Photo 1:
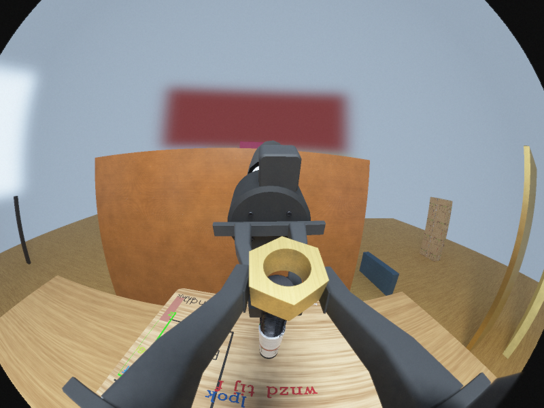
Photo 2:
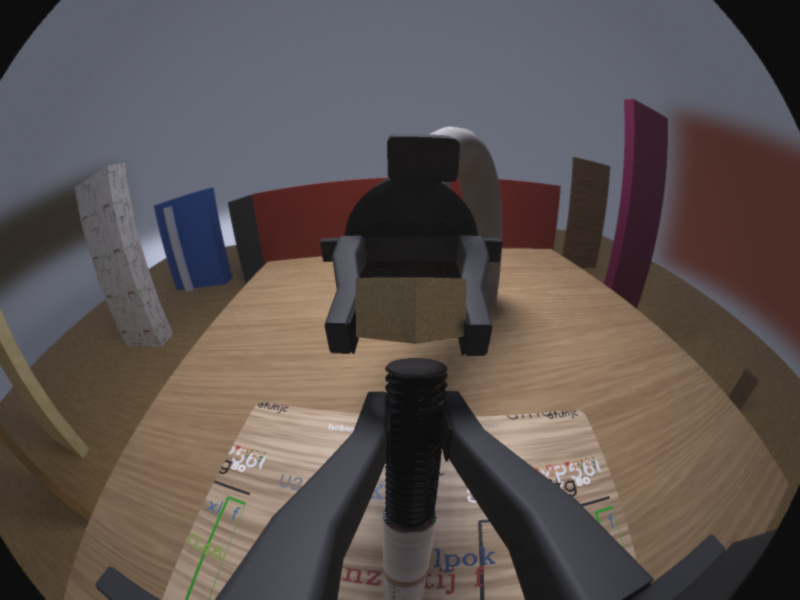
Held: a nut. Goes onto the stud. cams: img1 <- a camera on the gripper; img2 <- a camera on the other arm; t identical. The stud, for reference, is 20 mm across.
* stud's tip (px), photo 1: (277, 288)
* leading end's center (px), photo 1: (283, 287)
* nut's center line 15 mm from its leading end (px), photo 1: (286, 268)
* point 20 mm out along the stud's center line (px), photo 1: (279, 266)
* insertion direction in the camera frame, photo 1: [0.00, 0.82, 0.58]
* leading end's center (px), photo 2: (408, 331)
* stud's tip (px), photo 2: (416, 365)
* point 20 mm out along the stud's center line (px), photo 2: (417, 300)
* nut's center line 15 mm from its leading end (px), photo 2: (409, 284)
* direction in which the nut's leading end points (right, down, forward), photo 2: [0.00, 1.00, 0.09]
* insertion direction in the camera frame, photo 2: [0.00, 1.00, 0.09]
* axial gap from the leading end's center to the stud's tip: 10 mm
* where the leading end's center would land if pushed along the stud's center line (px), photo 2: (408, 361)
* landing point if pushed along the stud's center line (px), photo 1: (282, 296)
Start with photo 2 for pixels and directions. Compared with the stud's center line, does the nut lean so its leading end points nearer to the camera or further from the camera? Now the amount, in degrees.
0.0°
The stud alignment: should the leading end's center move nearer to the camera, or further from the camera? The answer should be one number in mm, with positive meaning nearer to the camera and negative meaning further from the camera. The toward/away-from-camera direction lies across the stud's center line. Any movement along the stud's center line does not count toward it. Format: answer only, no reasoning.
5
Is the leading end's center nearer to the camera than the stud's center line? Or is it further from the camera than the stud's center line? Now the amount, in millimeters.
further, 5 mm
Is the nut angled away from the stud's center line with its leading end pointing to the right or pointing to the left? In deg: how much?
0.0°
